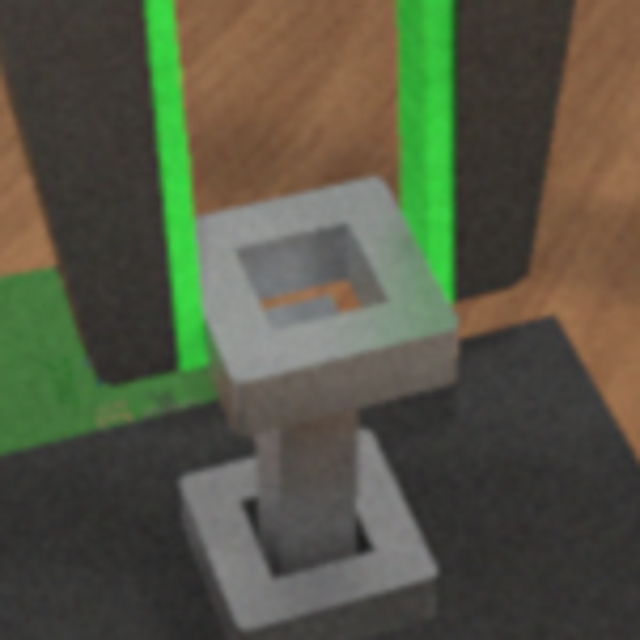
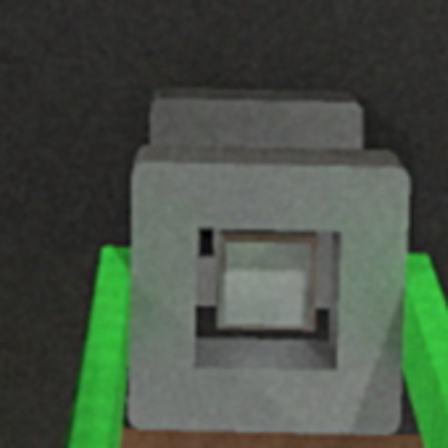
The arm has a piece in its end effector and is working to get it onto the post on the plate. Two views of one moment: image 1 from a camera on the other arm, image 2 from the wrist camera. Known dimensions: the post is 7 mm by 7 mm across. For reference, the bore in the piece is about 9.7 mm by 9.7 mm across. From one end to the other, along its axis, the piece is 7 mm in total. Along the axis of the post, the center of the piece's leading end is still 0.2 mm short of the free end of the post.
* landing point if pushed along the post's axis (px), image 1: [311, 334]
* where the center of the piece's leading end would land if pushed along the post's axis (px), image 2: [263, 273]
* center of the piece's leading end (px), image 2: [263, 273]
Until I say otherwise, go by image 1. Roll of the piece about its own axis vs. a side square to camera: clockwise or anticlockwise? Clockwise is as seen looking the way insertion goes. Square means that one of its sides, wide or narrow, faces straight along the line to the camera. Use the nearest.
anticlockwise
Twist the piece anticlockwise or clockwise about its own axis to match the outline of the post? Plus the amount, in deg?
0°
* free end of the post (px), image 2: [267, 284]
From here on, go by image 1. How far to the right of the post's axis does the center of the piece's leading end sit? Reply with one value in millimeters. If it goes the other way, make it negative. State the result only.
0.6
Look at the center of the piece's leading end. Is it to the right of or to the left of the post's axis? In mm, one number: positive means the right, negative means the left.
0.6
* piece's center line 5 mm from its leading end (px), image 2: [266, 293]
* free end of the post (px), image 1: [304, 328]
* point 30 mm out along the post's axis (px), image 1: [300, 41]
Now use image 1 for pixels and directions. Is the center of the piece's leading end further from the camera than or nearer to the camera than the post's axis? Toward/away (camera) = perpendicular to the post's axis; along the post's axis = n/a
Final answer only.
nearer
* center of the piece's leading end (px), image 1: [311, 332]
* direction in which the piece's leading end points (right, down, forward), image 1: [-0.05, 0.68, 0.73]
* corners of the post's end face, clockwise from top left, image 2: [226, 242], [311, 243], [308, 325], [224, 323]
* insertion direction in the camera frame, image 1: [-0.05, 0.68, 0.73]
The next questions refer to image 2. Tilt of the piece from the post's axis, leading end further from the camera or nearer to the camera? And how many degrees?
0°
